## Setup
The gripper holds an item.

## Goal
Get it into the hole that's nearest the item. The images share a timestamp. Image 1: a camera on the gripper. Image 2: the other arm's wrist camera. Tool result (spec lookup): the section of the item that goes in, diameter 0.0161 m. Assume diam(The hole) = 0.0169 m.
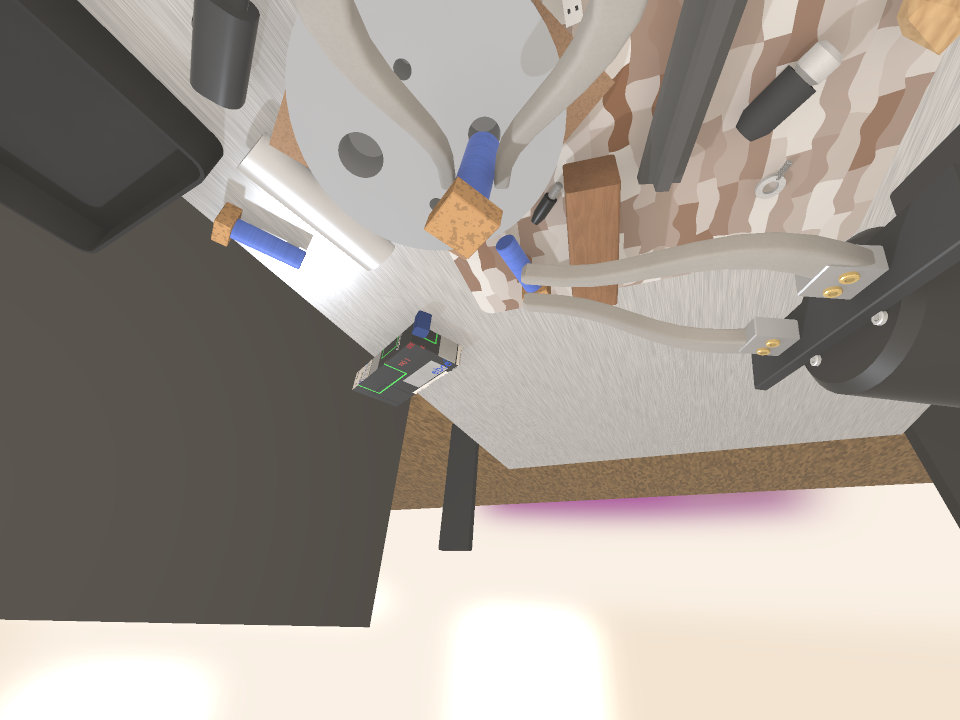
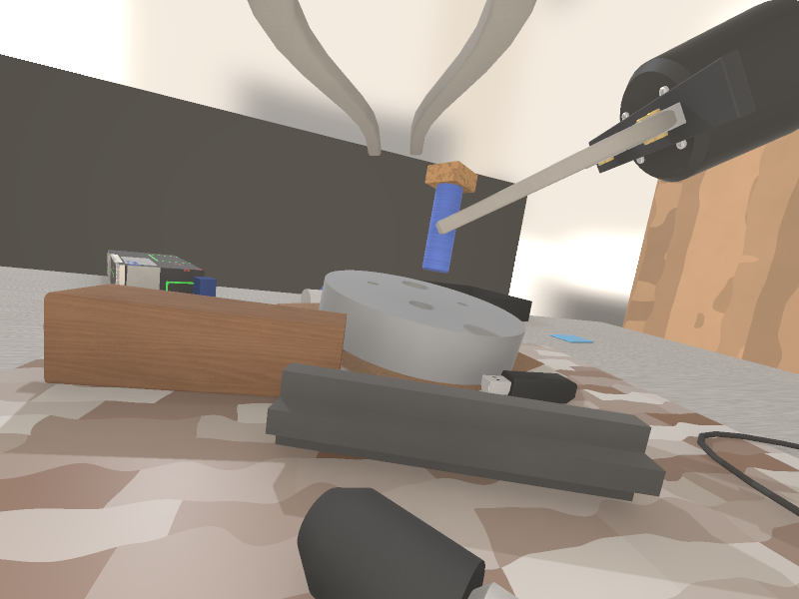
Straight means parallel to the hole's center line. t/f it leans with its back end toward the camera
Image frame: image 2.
false
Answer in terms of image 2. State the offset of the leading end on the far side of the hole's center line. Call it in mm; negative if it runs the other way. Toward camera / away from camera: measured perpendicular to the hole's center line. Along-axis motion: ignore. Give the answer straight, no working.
0.7
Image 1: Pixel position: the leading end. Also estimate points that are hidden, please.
[483, 148]
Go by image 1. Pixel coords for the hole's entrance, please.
[484, 134]
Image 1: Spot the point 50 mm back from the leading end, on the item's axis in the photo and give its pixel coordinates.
[465, 211]
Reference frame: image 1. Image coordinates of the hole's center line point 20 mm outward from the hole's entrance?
[485, 151]
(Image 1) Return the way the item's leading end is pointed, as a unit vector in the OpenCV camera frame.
[0.15, -0.81, 0.56]
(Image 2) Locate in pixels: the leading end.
[435, 270]
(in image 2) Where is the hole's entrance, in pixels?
[421, 305]
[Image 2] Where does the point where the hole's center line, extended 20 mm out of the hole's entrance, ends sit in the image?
[430, 274]
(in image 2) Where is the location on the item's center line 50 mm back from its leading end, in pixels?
[449, 188]
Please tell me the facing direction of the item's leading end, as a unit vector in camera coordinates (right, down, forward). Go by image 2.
[-0.17, 0.98, 0.05]
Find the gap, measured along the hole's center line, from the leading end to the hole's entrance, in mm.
22.6 mm
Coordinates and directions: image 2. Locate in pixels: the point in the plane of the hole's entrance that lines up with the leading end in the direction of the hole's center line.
[425, 306]
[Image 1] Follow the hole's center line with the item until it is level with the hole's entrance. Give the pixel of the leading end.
[483, 129]
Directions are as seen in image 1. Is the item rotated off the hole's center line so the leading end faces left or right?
right
